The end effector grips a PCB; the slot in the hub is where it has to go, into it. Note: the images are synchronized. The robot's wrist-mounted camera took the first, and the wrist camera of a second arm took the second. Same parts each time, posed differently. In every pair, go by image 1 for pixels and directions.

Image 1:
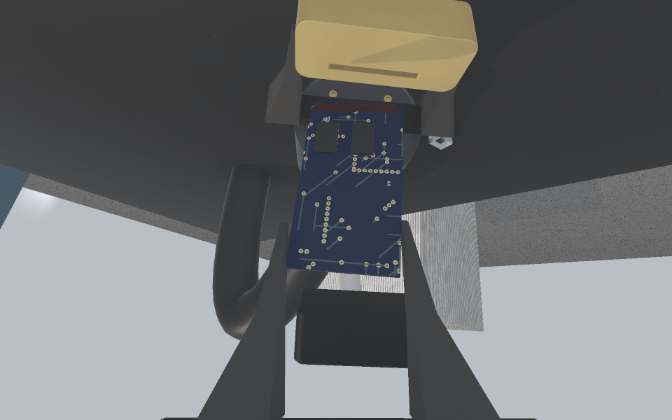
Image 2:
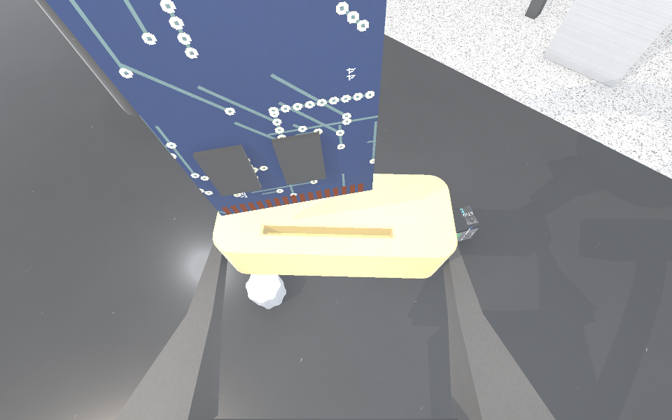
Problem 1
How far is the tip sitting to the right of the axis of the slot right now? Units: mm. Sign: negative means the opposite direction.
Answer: -7.1
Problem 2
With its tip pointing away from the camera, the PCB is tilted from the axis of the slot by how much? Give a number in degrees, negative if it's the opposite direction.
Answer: 1.1
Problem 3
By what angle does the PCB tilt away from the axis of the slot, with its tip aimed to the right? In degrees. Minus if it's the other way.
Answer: 3.5
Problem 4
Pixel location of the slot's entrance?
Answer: (374, 72)
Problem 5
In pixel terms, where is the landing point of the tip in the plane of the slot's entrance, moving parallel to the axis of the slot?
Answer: (357, 70)
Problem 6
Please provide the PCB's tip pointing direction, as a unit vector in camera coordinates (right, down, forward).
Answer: [0.10, -0.91, 0.40]

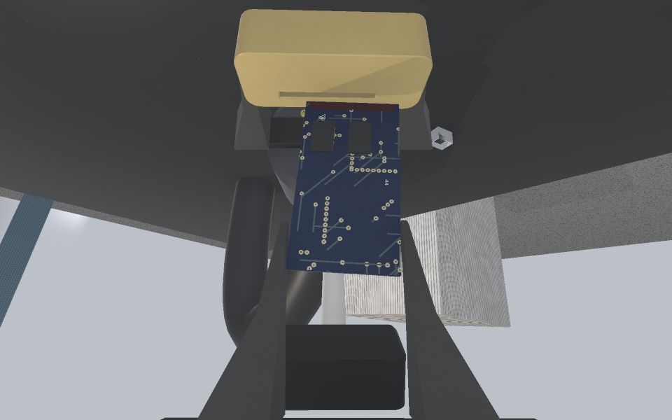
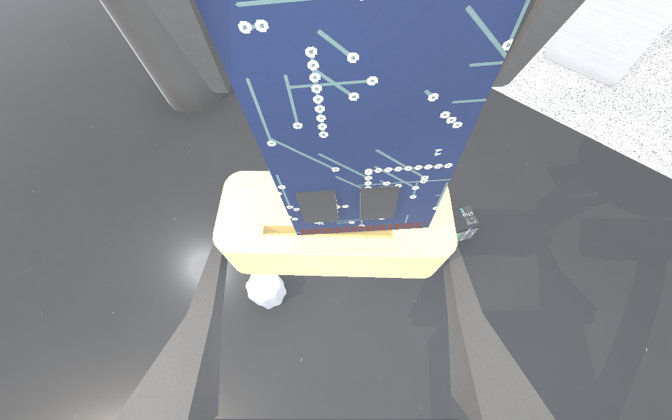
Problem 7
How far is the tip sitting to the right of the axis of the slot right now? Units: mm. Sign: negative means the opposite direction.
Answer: 9.8
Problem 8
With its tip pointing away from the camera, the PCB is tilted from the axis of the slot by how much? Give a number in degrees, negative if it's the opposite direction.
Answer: 0.1
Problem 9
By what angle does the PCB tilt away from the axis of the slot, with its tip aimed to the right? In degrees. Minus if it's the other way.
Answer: 4.1
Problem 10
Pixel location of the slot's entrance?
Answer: (327, 96)
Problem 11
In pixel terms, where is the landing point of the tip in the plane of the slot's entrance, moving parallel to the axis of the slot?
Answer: (352, 97)
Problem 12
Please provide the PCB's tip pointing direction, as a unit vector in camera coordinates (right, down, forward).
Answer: [0.07, -0.92, 0.38]
